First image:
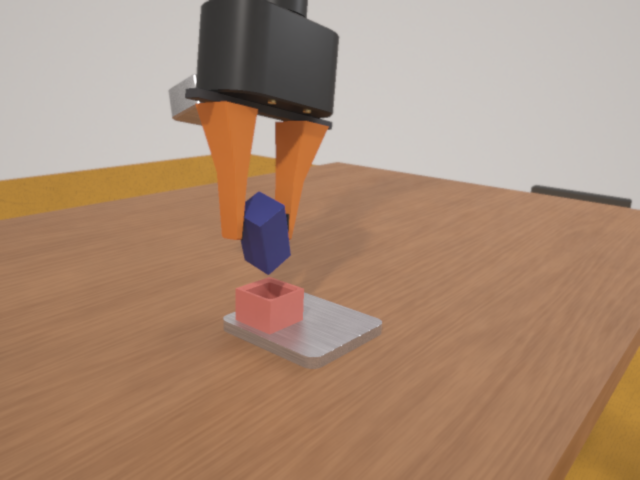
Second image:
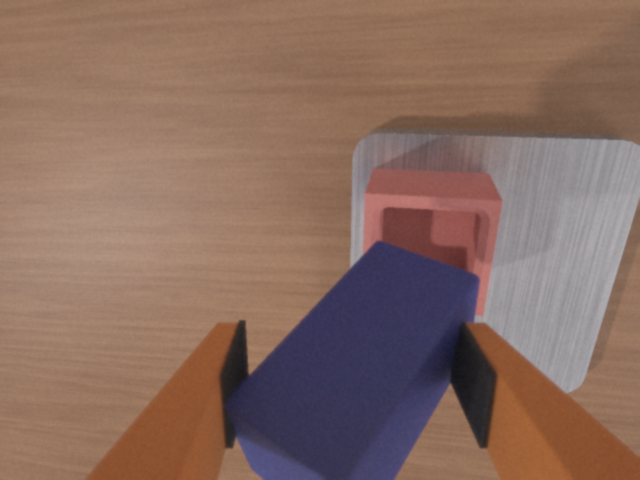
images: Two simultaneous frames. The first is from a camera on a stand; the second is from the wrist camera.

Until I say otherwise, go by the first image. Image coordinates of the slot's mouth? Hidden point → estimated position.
(270, 288)

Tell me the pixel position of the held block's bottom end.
(267, 257)

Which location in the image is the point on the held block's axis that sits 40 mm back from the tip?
(260, 216)

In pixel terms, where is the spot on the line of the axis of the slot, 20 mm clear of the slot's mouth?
(270, 262)

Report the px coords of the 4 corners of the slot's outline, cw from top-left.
(243, 288), (269, 279), (296, 288), (270, 298)

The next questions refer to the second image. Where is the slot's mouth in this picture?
(426, 257)

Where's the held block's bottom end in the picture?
(423, 295)

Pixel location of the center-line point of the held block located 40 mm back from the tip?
(316, 439)

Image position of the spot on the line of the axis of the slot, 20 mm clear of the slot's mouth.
(427, 295)

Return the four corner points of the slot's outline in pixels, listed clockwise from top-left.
(379, 209), (483, 215), (470, 302), (375, 293)

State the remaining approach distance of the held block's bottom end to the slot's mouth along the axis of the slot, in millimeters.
23.4 mm

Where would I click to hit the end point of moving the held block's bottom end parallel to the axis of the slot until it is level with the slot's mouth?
(422, 250)

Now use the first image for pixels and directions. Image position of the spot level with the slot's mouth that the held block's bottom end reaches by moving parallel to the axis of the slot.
(267, 288)

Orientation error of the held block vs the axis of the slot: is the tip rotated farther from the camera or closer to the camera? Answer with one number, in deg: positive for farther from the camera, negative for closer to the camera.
30

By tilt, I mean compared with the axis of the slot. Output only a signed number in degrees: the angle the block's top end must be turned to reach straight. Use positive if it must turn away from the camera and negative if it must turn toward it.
30

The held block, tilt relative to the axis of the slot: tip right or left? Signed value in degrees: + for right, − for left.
7

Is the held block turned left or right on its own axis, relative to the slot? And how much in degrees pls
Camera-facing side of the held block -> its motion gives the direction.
0°

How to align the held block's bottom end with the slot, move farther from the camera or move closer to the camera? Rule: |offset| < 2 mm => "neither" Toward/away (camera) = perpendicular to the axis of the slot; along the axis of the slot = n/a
neither

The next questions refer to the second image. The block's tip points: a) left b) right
b

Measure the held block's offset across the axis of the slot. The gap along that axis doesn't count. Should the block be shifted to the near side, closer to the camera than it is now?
No

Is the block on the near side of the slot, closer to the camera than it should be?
Yes
